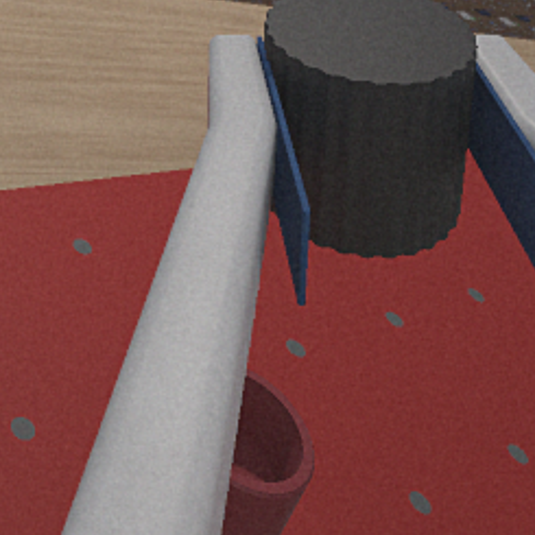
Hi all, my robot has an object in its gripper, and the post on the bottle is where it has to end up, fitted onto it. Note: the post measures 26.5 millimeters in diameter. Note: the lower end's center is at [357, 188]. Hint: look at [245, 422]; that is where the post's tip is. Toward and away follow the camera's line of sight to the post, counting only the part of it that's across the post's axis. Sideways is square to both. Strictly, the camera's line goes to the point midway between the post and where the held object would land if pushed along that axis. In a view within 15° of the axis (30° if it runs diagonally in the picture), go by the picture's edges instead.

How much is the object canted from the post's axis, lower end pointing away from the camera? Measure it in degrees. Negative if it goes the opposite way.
11
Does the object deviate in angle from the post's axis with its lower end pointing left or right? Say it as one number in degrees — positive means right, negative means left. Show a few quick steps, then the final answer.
Lower end at [357, 188]
20 mm back along its center line: [364, 82]
If it were straight, that would be at [409, 88]
The difference has a component of 41.9 px left
At about 6.61 px/mm, that's 41.9 / 6.61 = 6.3 mm
Its top leans asin(6.3 / 20) = 18° that way, so its lower end points right
So: 18
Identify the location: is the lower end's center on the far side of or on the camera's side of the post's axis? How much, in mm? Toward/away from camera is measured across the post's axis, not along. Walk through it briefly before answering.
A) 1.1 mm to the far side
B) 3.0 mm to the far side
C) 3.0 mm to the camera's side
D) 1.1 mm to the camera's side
Lower end at [357, 188], post at [245, 422]
Gap along the axis ≈ 47.7 mm
Pushed straight on, it lands at [243, 406]
Its miss has a component of 11.8 px away from the camera
Scale that way ≈ 3.92 px/mm
Offset = 11.8 / 3.92 = 3.0 mm
So: B
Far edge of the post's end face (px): [267, 380]
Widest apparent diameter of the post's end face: 161 px
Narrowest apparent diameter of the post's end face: 99 px
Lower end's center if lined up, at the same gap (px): [361, 201]
